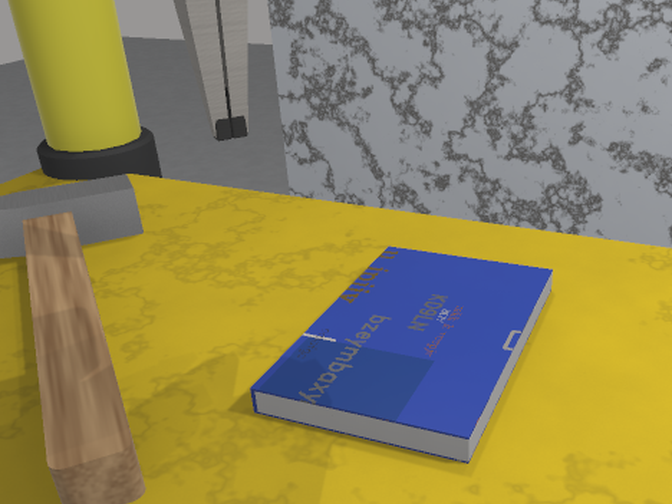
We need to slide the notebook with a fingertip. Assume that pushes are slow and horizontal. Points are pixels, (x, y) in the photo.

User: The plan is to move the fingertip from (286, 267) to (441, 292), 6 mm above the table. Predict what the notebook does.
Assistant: It slides, and turns clockwise by about 25° (seen from above).
